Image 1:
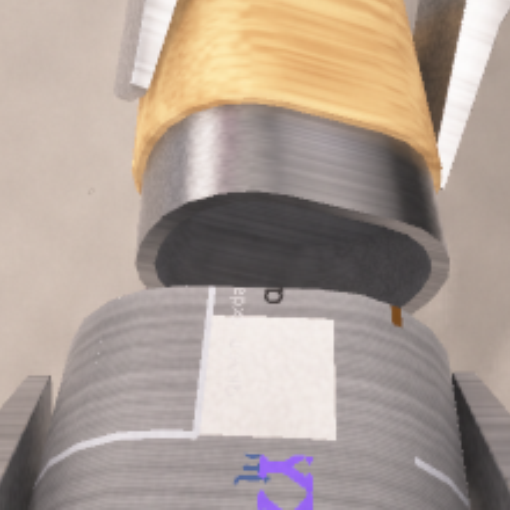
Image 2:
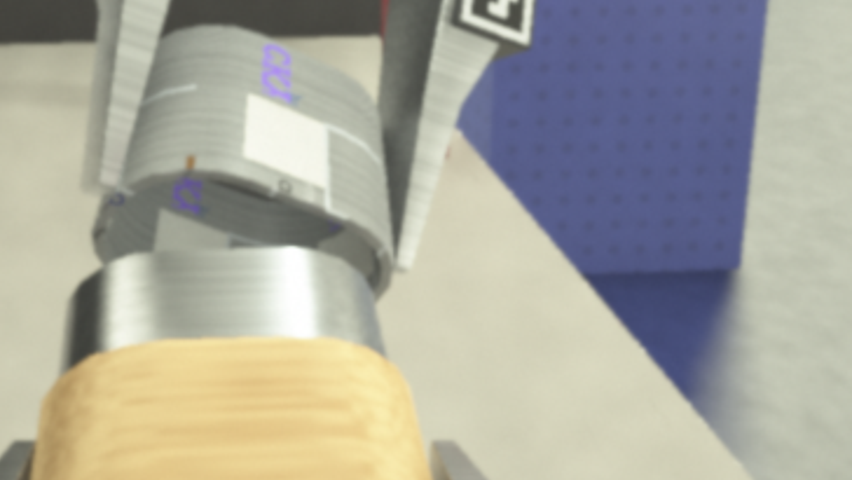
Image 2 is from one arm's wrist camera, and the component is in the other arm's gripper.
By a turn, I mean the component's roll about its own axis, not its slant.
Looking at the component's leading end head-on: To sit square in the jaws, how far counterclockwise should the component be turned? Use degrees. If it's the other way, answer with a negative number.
2.6

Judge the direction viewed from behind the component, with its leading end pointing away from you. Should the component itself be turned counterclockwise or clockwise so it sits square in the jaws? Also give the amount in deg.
2.6° clockwise

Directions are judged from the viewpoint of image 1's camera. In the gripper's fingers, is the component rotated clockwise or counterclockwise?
counterclockwise

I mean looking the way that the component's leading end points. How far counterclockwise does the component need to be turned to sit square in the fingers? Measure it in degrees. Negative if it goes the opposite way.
-2.6
